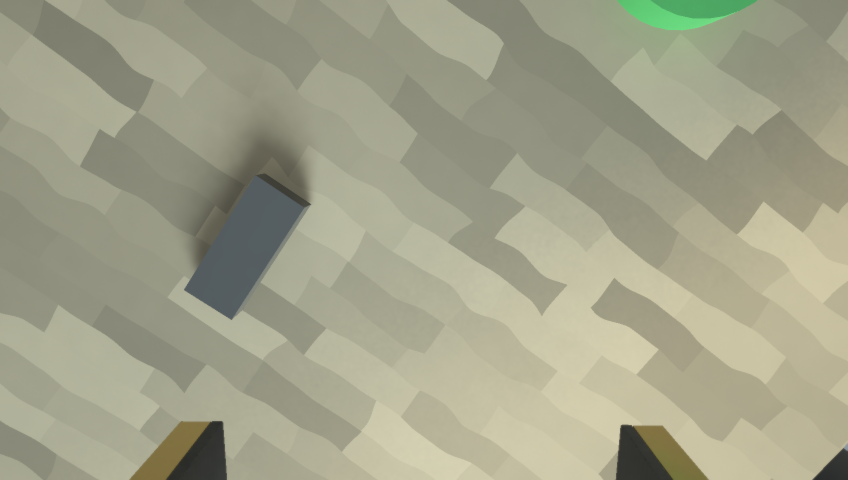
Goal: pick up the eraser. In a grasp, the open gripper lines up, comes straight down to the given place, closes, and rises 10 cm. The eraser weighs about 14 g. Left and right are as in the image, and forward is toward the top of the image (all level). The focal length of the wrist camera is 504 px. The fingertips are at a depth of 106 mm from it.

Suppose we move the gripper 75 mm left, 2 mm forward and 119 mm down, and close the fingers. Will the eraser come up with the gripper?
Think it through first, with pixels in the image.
Open fingertips: (160, 290) and (346, 292)
Their height above the table: 3 mm
Way in: clear.
The fingers overlap it by 10 mm from their tips.
Width at the pads: 29 mm
Once gripped, the pads press on it about 5° from head-on.
Weight: about 14 g
Center of mass: (248, 246), 23 mm horizontally from the middle of where it's gripped
The pads can hold that.
Answer: Yes.
